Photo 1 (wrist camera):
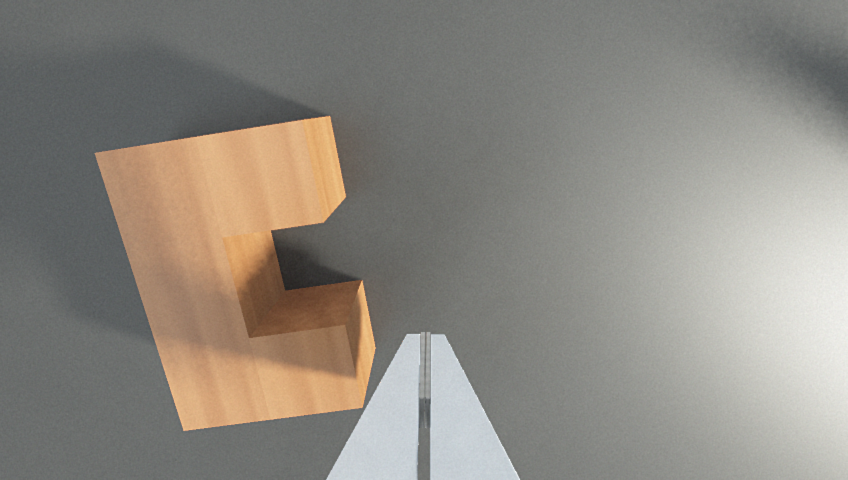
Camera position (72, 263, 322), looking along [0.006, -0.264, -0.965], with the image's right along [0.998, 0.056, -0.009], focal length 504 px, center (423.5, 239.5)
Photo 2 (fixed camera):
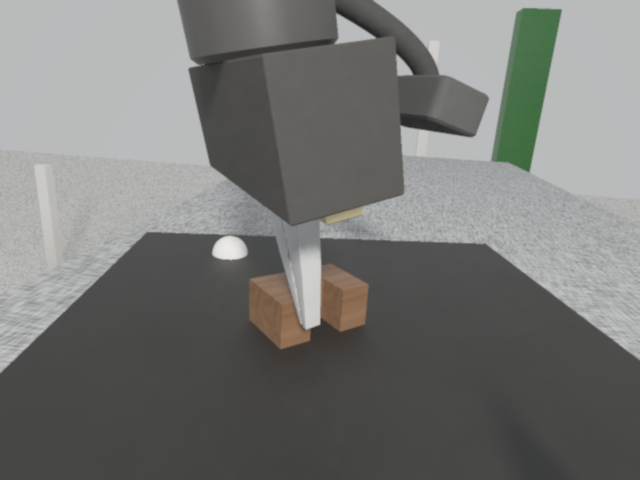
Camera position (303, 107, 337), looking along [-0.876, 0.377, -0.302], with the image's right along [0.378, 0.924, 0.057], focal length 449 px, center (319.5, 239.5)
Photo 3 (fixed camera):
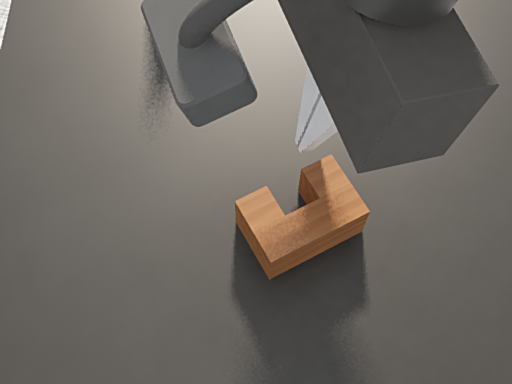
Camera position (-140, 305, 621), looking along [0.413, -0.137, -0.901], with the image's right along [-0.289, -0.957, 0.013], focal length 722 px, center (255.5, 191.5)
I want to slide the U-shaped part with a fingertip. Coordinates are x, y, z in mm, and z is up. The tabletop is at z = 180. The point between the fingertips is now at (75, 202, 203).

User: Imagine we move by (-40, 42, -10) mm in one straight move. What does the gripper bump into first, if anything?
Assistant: The U-shaped part

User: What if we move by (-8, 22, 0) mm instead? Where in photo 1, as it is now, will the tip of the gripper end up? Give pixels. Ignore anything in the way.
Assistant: (397, 262)
